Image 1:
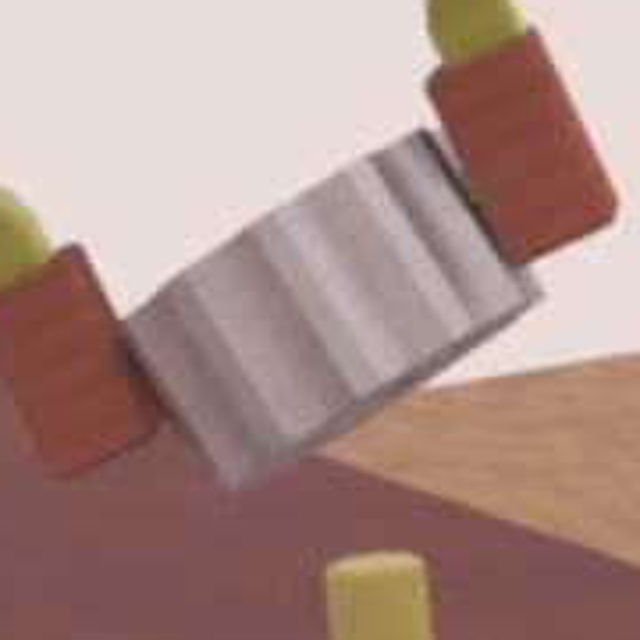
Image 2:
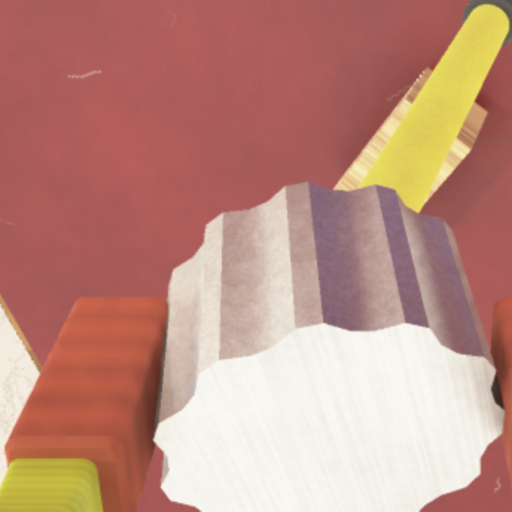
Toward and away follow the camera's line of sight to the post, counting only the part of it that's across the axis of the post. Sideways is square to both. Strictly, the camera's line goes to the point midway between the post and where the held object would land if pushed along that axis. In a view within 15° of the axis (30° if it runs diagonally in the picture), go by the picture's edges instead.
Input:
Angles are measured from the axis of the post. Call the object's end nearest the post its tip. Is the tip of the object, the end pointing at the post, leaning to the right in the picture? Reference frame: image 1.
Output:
Yes
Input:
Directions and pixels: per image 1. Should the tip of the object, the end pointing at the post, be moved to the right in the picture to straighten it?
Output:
No
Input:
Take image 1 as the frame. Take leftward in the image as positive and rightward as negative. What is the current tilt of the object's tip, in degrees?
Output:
-26°
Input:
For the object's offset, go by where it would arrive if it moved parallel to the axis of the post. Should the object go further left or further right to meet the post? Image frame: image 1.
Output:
left
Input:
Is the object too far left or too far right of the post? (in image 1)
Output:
right
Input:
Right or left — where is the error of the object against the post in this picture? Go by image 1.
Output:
Right
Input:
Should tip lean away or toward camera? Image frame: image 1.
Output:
away
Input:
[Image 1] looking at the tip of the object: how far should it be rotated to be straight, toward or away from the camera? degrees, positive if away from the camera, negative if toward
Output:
+13°
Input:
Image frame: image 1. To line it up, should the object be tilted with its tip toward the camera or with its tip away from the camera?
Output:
Tilt it 13° with its tip away from the camera.
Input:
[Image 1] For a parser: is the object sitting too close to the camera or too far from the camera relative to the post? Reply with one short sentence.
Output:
It is too far from the camera.
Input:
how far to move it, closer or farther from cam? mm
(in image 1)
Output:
closer, 1 mm
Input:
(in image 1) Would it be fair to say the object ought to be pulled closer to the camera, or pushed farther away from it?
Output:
pulled
